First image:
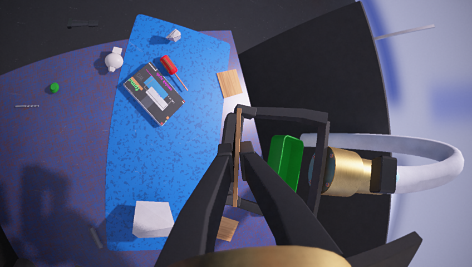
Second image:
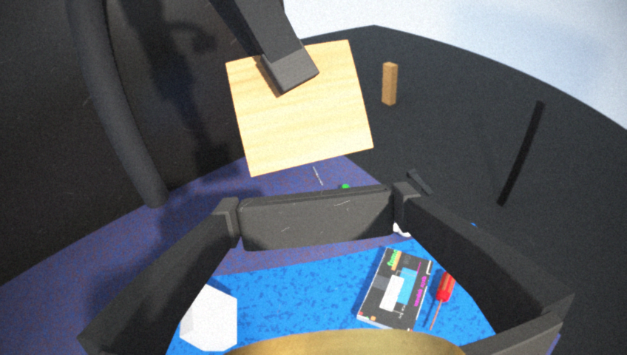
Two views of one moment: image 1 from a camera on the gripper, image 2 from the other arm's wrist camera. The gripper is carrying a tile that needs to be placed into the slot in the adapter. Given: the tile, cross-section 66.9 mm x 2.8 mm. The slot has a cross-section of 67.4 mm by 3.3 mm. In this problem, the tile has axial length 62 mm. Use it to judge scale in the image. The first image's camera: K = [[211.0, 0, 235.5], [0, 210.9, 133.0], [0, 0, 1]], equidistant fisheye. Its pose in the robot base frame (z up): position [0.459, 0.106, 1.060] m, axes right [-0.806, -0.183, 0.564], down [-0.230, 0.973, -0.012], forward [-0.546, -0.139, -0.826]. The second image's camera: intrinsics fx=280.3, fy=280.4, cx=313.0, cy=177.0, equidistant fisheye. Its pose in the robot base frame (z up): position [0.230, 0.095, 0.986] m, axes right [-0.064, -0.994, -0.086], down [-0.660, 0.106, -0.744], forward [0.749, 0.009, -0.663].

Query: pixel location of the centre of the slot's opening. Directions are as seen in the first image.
(234, 147)

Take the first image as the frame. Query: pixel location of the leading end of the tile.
(236, 152)

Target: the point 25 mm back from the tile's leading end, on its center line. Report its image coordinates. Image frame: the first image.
(236, 154)

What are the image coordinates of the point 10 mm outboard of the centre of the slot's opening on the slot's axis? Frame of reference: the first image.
(235, 146)

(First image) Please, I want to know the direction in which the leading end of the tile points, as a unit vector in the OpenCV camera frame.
[-0.01, 0.02, 1.00]

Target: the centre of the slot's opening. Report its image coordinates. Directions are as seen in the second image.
(327, 195)

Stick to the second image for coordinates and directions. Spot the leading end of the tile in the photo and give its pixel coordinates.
(313, 161)

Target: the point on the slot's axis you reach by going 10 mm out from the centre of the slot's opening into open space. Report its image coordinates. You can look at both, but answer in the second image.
(326, 178)

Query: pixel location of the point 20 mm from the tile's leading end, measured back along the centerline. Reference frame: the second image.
(304, 124)

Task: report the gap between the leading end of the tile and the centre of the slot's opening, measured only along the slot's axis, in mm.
19.7

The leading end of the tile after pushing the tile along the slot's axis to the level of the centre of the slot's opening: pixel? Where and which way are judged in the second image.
(316, 197)

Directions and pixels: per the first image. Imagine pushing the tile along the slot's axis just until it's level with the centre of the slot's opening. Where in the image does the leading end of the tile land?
(233, 153)

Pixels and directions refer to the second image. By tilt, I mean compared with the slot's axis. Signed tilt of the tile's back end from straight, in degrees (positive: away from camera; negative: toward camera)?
+6°

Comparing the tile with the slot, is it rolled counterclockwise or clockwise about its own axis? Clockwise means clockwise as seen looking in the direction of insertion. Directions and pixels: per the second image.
counterclockwise

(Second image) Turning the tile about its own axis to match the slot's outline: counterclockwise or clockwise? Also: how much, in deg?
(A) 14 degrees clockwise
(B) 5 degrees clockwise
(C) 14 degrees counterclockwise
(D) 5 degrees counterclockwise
B

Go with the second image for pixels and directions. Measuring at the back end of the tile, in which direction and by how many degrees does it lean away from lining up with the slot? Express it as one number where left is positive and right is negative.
+8°

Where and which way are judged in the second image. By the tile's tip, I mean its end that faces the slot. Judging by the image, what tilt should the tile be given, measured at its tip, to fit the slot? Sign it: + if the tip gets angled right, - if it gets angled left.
-8°

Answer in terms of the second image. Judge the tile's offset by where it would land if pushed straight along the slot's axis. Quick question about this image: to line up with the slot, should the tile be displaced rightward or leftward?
It should be displaced rightward.

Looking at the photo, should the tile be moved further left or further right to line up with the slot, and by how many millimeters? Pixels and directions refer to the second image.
Further right, 6.0 mm

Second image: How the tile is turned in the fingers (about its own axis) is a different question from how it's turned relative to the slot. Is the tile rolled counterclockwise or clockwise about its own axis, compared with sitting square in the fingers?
clockwise

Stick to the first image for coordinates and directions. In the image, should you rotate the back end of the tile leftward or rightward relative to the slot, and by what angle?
Rightward, 7°
